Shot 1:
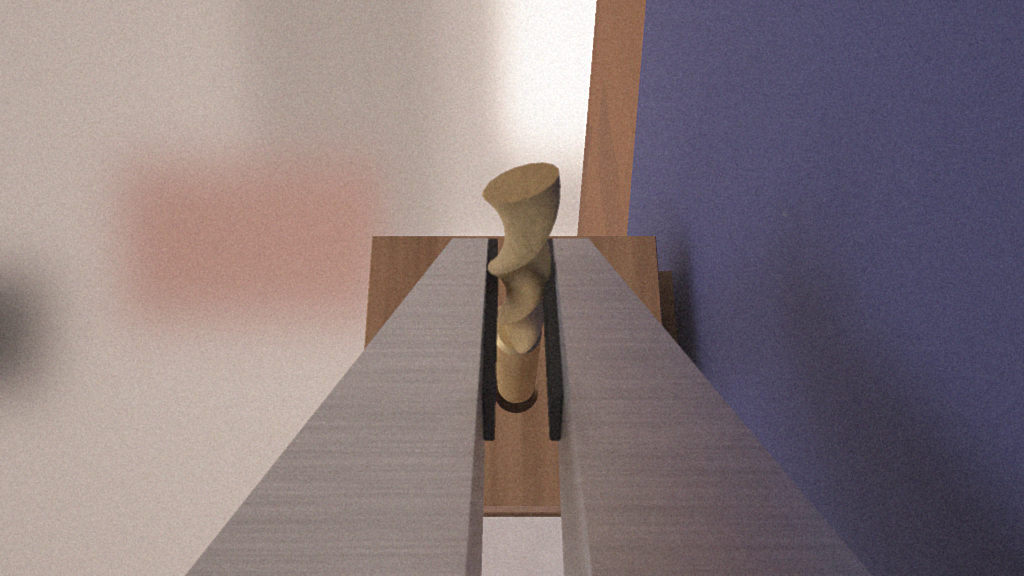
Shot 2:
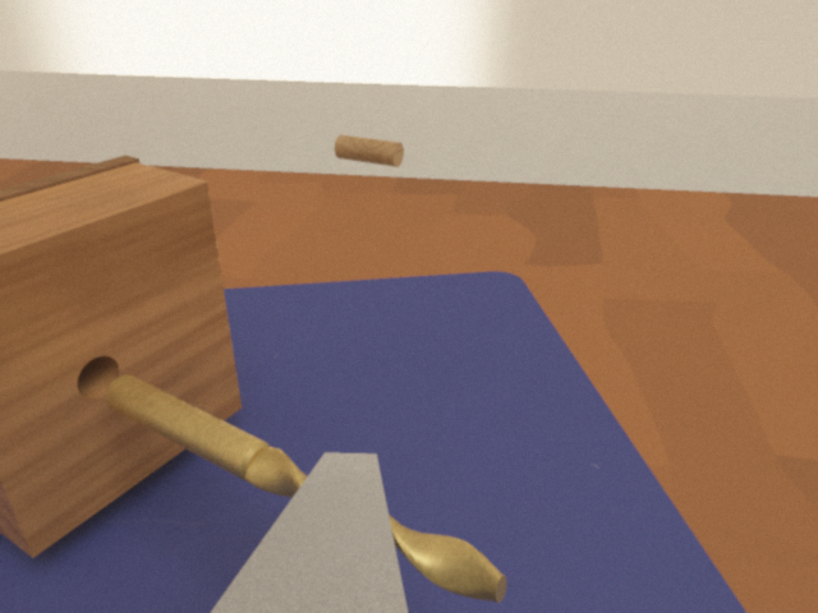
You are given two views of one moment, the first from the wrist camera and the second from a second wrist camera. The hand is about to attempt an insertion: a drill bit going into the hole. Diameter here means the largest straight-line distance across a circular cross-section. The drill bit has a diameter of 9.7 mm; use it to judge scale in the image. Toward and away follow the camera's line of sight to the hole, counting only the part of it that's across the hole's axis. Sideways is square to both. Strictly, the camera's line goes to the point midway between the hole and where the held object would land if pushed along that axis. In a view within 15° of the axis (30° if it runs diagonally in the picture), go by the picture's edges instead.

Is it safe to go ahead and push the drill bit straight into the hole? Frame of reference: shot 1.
Yes. It's lined up and straight, so guide it straight in.
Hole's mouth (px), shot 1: (516, 390)
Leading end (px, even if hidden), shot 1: (516, 385)
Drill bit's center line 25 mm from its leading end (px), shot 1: (516, 362)
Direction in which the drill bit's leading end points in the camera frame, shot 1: [0.00, 0.34, 0.94]
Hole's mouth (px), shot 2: (98, 377)
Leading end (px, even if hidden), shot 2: (120, 391)
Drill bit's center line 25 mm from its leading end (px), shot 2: (184, 424)
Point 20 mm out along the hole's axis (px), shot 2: (146, 402)
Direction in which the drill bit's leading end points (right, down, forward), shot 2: [-0.85, -0.27, 0.46]
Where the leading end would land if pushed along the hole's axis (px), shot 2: (96, 378)
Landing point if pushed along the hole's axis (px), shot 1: (516, 393)
